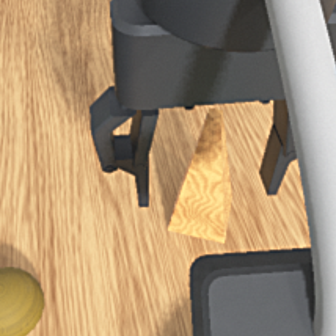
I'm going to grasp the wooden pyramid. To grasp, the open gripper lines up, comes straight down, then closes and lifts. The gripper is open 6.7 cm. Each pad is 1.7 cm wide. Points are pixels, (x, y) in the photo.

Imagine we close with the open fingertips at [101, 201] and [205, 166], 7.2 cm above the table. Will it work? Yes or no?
No
